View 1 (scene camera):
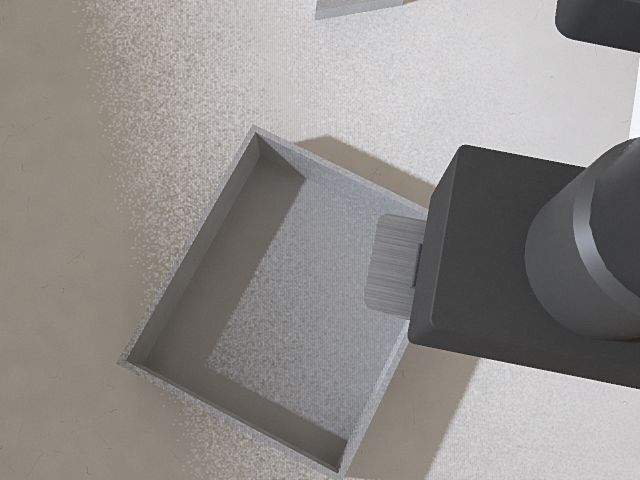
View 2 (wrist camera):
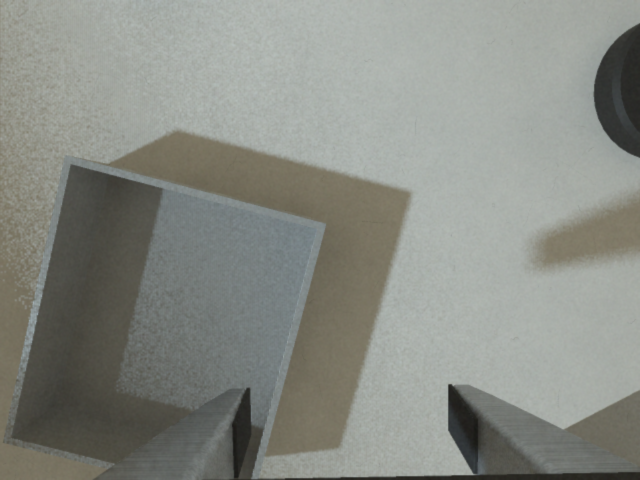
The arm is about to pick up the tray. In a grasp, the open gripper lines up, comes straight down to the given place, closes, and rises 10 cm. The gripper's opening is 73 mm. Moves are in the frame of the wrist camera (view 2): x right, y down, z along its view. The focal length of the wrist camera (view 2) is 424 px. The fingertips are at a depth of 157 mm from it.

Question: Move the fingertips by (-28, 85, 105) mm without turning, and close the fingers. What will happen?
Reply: A finger hits the tray on the way in.
